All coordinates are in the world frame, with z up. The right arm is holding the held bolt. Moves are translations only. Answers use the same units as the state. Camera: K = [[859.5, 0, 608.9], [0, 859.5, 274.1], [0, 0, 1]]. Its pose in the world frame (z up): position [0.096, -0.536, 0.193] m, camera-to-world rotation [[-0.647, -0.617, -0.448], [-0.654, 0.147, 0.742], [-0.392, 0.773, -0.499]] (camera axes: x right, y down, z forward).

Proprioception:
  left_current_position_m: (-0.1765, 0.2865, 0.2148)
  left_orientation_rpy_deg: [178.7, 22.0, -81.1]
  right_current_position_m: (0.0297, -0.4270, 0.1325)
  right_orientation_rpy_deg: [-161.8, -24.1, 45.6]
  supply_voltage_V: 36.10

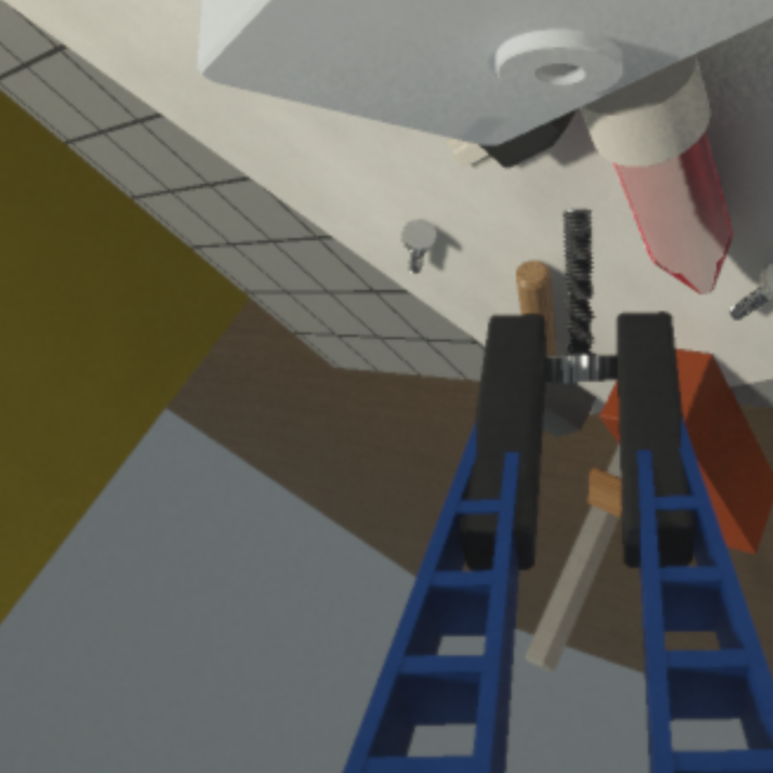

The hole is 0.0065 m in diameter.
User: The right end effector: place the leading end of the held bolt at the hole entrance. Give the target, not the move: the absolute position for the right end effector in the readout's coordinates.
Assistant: (0.0440, -0.4251, 0.1136)
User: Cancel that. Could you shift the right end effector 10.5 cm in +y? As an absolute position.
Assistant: (0.0297, -0.3220, 0.1325)
